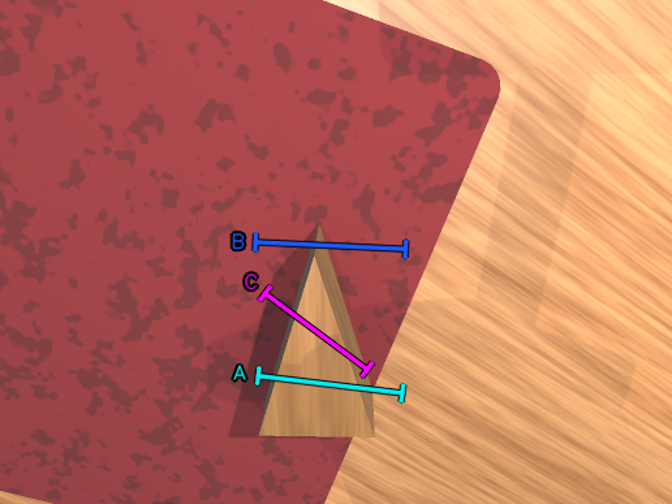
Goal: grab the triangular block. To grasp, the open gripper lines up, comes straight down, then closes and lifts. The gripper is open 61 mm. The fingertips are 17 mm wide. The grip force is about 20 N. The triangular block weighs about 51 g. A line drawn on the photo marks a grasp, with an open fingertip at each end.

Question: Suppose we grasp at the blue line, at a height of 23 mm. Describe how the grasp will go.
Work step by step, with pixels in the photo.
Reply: Open fingertips: (255, 242) and (405, 249)
Way in: clear.
The fingers overlap it by 14 mm from their tips.
Width at the pads: 5 mm
Once gripped, the pads press on it about 15° from head-on.
Weight: about 51 g
Center of mass: (318, 359), 53 mm horizontally from the middle of where it's gripped
The pads can hold that.
Answer: It's held firmly, and lifts cleanly.
